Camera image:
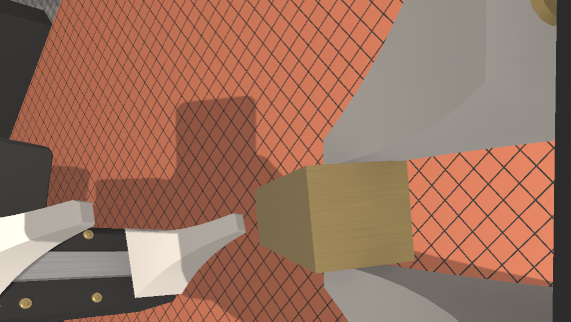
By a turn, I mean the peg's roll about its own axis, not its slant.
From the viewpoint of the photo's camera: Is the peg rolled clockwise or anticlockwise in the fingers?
anticlockwise
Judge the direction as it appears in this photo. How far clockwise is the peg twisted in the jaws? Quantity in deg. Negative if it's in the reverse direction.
-5
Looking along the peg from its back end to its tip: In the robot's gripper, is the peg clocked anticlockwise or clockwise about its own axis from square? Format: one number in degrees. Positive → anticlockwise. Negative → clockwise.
5
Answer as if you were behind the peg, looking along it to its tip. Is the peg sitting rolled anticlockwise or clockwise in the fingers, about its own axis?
anticlockwise
